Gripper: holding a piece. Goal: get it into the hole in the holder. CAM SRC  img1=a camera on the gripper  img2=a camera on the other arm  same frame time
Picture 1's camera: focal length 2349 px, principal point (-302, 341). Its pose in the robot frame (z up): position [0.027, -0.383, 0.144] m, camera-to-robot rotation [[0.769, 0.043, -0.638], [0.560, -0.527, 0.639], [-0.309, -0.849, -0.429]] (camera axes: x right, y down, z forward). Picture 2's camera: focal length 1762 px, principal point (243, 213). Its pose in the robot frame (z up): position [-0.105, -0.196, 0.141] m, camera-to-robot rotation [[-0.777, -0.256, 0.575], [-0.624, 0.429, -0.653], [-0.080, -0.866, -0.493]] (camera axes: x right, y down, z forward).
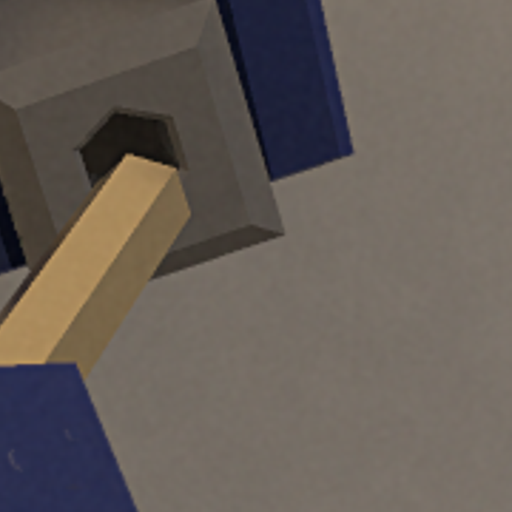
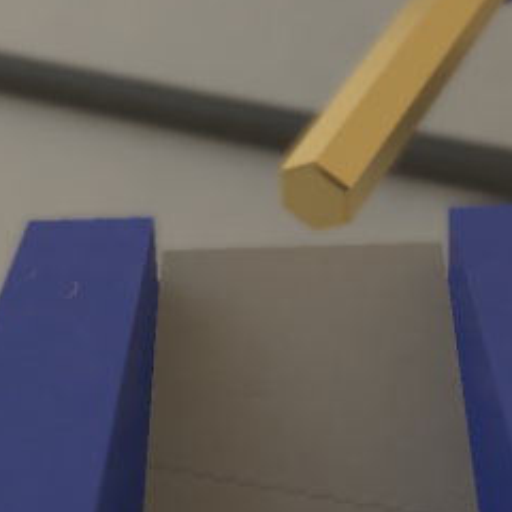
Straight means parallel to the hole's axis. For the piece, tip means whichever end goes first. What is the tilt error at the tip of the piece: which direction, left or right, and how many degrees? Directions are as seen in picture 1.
Right, 24°
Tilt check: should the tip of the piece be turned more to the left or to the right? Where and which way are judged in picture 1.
left
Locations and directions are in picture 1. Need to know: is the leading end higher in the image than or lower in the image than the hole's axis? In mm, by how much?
higher, 1 mm
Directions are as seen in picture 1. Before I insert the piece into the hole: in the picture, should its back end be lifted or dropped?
Lifted
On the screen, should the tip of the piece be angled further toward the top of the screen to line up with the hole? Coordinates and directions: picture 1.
No
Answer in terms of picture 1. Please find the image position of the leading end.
(143, 197)
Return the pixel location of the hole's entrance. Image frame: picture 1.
(130, 161)
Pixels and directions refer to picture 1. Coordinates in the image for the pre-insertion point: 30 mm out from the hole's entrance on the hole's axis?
(223, 304)
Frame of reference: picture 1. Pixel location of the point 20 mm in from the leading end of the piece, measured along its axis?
(43, 343)
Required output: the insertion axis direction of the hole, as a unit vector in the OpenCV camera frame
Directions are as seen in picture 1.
[0.02, -0.32, 0.95]
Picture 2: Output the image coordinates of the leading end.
(313, 200)
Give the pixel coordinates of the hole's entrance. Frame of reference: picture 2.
(305, 323)
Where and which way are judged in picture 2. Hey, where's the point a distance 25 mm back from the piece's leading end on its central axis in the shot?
(446, 16)
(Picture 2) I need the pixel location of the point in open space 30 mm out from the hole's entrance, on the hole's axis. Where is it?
(296, 58)
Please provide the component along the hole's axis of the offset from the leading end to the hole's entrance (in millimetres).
11 mm
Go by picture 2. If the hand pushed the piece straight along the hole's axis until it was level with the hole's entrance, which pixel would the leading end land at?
(317, 311)
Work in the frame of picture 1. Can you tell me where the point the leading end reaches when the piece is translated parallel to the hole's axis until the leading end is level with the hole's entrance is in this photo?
(114, 151)
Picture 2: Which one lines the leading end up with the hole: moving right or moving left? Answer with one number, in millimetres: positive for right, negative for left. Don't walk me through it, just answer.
-1
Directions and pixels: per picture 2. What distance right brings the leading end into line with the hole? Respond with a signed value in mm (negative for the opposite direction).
-1
